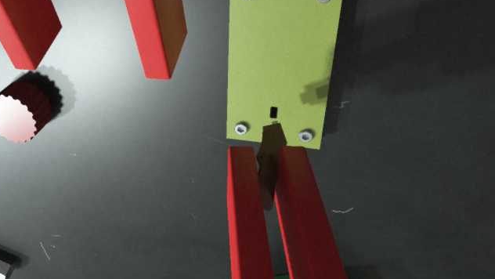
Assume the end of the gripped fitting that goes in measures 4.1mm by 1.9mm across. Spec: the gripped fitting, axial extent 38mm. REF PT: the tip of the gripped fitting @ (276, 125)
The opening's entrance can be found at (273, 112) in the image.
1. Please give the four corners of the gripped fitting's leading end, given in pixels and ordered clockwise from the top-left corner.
(272, 121), (277, 120), (281, 130), (275, 131)
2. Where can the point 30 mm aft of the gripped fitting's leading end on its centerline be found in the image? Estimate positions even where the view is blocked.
(266, 180)
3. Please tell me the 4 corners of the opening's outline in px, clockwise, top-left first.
(271, 106), (277, 107), (276, 118), (270, 117)
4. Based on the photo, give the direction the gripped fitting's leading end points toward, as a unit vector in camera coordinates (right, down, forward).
[0.27, -0.50, 0.82]
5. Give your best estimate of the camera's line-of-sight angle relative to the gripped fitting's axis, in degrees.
32°
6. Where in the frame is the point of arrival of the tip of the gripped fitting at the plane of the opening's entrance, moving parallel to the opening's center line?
(279, 108)
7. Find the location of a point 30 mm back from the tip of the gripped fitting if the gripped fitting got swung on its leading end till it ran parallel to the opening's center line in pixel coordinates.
(266, 180)
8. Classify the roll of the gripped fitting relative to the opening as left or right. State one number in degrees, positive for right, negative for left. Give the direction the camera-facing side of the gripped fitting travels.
-21
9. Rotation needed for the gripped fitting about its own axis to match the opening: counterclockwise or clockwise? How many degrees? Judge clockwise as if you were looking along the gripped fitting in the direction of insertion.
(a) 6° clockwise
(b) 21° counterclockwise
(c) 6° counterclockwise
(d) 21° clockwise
d
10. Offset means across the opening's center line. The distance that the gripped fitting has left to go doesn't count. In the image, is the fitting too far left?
No
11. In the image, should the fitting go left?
Yes
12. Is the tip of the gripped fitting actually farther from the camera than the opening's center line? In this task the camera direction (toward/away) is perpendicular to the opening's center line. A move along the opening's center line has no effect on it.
No
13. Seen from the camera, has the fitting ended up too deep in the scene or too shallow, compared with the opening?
Too shallow
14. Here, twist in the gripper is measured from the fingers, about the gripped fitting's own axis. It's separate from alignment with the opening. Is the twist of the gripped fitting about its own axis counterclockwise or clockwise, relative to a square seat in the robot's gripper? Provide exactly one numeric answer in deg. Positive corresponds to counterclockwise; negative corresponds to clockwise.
21
